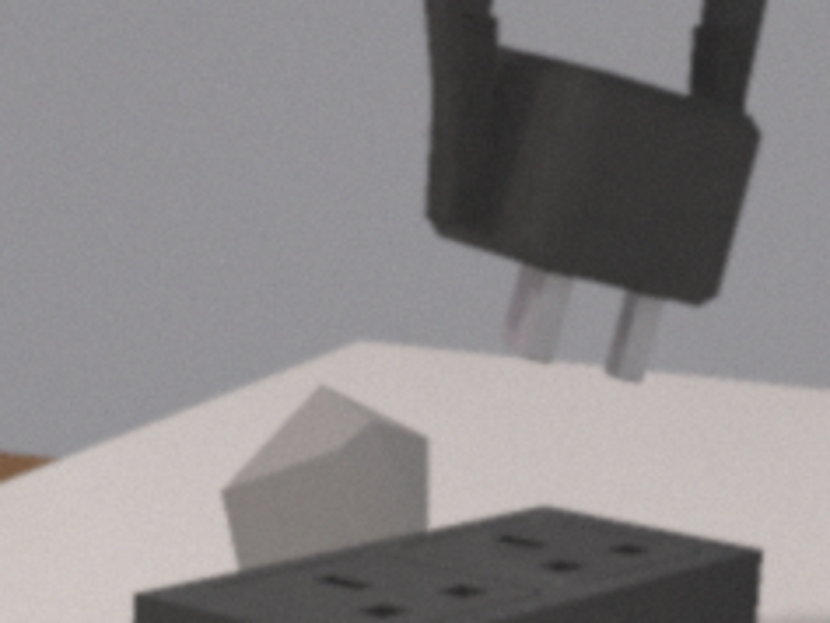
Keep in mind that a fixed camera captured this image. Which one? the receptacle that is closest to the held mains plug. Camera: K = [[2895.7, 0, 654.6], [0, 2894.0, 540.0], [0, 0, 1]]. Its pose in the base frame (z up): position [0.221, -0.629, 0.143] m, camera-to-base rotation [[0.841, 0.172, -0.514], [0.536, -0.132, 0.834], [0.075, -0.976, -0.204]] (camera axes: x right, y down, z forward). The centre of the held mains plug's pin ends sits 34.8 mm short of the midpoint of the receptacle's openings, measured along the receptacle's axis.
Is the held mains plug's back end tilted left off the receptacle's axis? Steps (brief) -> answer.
Tip at x=545, y=358
50 mm back along its center line: x=617, y=90
If it were straight, that would be at x=564, y=81
The difference has a component of 53.5 px right
At about 5.58 px/mm, that's 53.5 / 5.58 = 9.6 mm
Its back end leans asin(9.6 / 50) = 11° that way, so its tip points left
Answer: No
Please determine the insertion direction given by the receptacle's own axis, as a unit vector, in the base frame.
[0.00, 0.00, -1.00]
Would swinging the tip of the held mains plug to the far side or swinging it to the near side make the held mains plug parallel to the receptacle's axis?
Far side
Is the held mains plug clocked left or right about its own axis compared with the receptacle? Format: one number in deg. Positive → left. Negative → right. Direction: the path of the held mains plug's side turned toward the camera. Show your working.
Across its tip, its midline runs from x=486, y=345 to x=603, y=370
Matched to the receptacle, that would run from x=502, y=351 to x=586, y=364
So it's rolled about 17° left
Answer: 17
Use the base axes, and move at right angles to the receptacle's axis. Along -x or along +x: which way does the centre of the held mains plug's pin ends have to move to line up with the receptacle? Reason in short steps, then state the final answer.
Move right ≈ 3.9 mm, along [0.83, 0.56, 0.00]
Move to the far side ≈ -2.5 mm, along [-0.56, 0.83, 0.00]
x: 3.9 × 0.83 + -2.5 × -0.56 = 4.6 mm
Answer: +x
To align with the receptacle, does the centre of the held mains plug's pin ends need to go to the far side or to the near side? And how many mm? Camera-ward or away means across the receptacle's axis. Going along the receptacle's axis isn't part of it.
Can't tell exactly from this view: somewhere between 12.0 mm to the near side and 1.0 mm to the far side. I'd look again from closer, or from another side.
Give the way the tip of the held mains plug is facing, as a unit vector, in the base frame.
[-0.12, -0.17, -0.98]
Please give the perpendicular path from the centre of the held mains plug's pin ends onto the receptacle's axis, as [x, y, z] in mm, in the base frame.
[4.6, 0.1, 0.0]
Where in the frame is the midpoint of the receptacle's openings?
x=554, y=548
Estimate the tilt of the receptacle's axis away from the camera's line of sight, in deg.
78°
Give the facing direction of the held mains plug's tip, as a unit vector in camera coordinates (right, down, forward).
[-0.26, 0.96, 0.12]
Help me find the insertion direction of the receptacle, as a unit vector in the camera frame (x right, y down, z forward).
[-0.08, 0.98, 0.20]
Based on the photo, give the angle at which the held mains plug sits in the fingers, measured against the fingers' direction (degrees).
12°
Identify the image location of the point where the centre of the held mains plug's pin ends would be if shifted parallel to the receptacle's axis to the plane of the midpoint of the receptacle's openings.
x=532, y=544
